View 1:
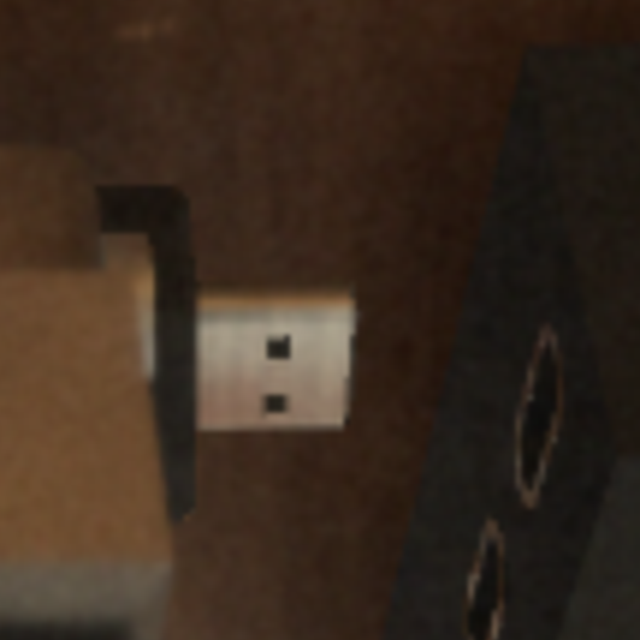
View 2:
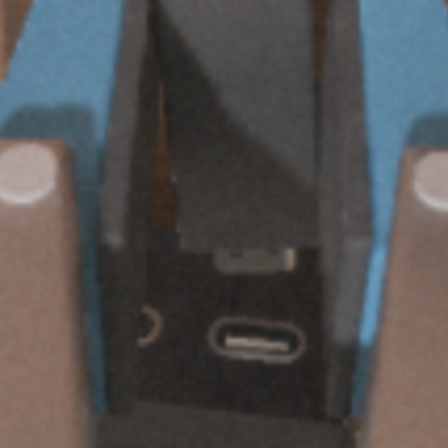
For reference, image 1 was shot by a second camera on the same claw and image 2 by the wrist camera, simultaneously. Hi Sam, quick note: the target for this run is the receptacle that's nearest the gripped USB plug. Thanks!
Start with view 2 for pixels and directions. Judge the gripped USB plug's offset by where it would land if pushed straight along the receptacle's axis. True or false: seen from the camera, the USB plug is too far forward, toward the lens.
False

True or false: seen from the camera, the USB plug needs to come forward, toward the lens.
True

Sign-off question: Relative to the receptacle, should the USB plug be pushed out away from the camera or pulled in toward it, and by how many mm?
In toward the camera, 4 mm

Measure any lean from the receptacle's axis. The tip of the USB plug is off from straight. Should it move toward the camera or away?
away

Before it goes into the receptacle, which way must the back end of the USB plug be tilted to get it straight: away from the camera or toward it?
The back end must be tilted 2° toward the camera.

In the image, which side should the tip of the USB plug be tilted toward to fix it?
Left

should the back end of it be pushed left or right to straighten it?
right

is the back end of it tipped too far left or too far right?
left

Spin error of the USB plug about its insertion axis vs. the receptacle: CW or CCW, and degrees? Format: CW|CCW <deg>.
CCW 8

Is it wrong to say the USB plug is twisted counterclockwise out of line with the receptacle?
No
